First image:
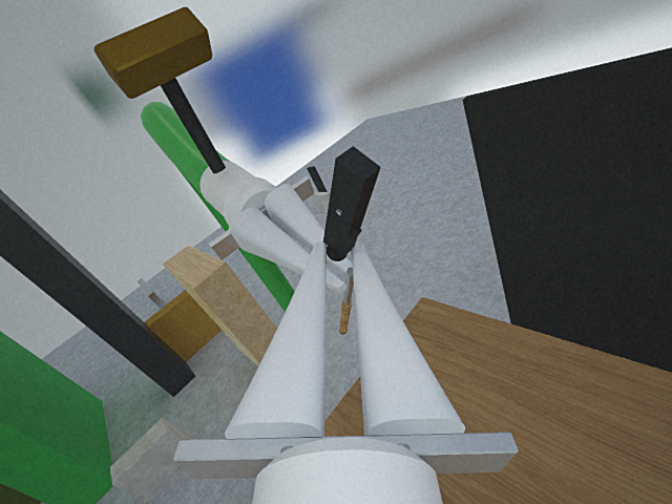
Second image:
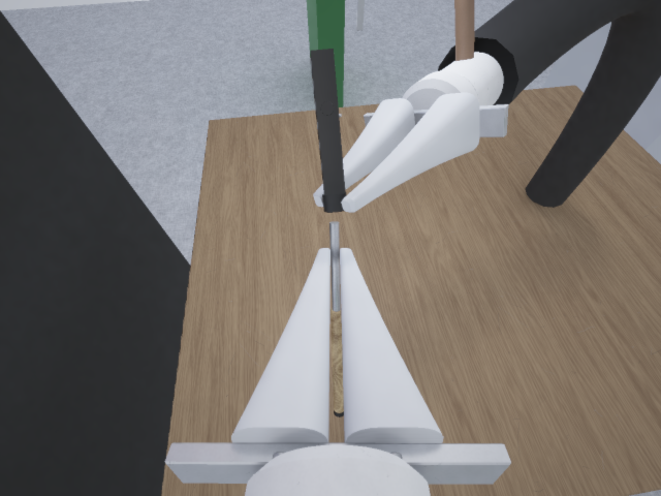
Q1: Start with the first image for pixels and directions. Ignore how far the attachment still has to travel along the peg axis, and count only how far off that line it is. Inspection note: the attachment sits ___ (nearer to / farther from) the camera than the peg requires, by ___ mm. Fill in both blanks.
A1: Farther from, 7.4 mm
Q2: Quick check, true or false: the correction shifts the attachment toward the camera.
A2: True
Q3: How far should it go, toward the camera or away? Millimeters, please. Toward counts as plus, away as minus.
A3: +7.4 mm
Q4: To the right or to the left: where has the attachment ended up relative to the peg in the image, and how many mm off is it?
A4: To the left, 10.0 mm
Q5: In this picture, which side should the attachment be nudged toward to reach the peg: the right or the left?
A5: It should be nudged toward the right.
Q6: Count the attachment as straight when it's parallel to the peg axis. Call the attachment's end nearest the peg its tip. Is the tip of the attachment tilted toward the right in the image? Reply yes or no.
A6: no
